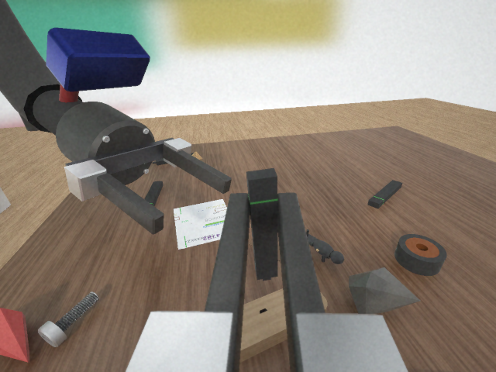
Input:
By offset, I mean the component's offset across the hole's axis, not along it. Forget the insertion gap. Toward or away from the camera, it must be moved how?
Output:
Toward the camera
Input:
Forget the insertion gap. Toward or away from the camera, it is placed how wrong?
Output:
Too far away from the camera
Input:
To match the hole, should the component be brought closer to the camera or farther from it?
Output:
Closer
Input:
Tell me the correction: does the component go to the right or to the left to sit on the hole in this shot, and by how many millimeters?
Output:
To the left, 2.2 millimeters
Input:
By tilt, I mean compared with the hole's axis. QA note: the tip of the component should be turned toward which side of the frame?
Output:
Left
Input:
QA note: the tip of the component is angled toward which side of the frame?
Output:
Right
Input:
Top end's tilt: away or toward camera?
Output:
toward
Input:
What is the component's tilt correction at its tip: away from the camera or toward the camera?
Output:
The tip needs 7° toward the camera.
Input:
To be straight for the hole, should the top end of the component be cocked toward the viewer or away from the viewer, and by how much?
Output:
Away from the viewer, 7°
